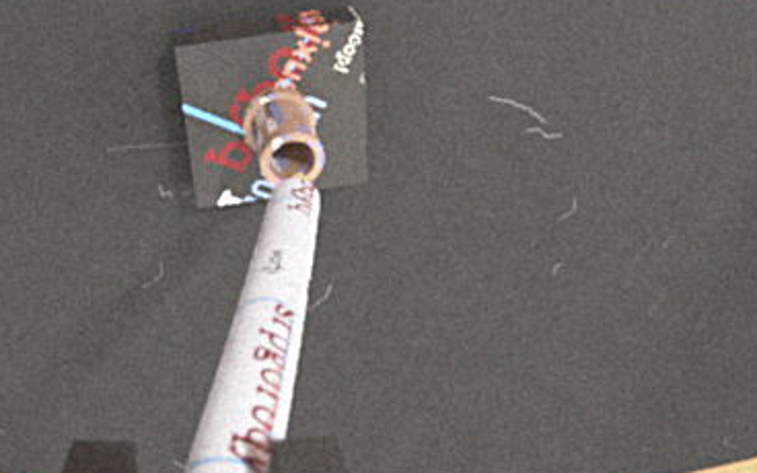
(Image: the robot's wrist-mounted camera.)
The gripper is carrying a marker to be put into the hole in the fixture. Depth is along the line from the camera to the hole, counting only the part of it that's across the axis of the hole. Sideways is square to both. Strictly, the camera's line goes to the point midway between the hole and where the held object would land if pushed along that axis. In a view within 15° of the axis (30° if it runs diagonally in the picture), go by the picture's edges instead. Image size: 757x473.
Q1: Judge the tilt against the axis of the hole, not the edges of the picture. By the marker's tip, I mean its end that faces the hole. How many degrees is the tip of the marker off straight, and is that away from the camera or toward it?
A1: 13.1°, away from the camera

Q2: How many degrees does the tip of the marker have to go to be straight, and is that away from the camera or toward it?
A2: 13.1°, toward the camera

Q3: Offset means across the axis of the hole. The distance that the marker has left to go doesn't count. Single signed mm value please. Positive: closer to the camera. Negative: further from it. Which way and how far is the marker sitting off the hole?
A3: -1.8

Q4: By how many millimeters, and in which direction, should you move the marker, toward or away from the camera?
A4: 1.8 mm toward the camera

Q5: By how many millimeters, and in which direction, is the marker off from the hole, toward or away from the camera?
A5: 1.8 mm away from the camera

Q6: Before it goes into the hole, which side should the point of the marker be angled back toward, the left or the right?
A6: It should be angled back toward the left.
